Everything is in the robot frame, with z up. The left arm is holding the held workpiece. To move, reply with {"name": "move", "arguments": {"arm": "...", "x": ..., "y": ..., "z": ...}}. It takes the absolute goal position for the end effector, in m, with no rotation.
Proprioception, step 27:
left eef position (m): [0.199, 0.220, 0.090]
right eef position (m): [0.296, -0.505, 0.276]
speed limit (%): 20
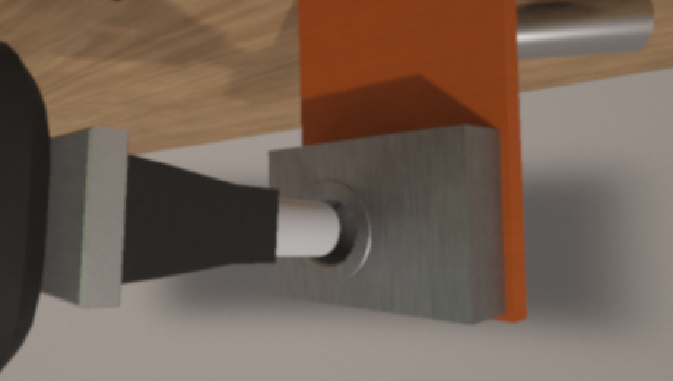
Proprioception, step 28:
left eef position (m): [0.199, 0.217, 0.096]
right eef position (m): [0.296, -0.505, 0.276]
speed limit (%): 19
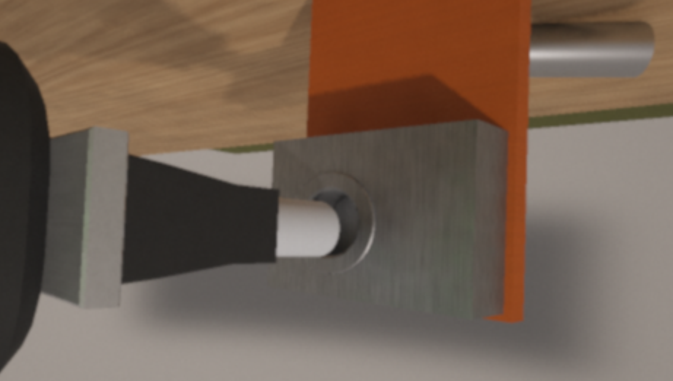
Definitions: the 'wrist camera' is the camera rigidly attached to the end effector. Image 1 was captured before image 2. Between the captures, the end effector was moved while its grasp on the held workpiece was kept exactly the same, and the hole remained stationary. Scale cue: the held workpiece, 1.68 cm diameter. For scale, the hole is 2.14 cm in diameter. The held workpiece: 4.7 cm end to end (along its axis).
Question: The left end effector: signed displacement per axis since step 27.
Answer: [0.000, -0.003, 0.006]
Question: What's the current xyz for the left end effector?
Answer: [0.199, 0.217, 0.096]
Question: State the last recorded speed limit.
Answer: 19%
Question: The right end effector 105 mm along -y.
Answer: {"name": "move", "arguments": {"arm": "right", "x": 0.296, "y": -0.610, "z": 0.276}}
